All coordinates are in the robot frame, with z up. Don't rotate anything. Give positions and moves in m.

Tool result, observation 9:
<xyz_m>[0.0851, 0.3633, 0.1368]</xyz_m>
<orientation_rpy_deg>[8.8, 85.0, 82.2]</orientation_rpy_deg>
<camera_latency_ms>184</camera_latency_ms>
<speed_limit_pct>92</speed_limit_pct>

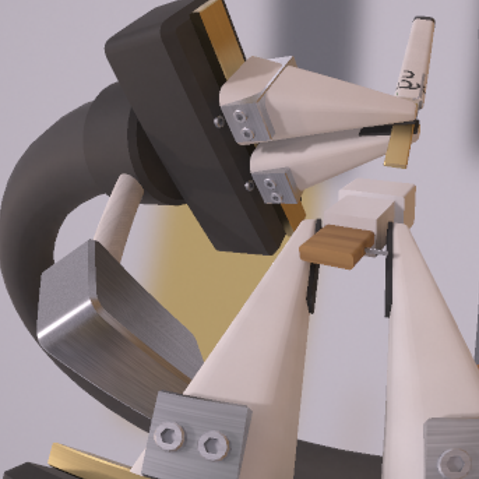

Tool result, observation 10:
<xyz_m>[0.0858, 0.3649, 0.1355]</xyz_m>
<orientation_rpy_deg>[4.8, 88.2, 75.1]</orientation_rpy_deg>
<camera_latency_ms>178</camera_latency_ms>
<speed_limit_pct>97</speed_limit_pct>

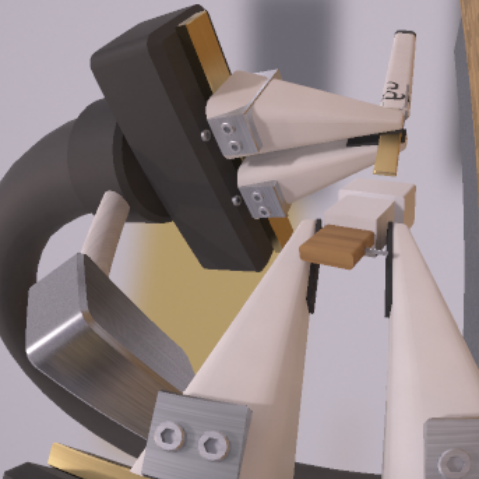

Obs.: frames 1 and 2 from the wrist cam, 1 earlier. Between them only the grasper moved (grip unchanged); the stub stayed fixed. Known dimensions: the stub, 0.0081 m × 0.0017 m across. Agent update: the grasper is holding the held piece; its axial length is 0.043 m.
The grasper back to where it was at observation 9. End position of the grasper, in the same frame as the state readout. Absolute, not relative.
[0.0851, 0.3633, 0.1368]
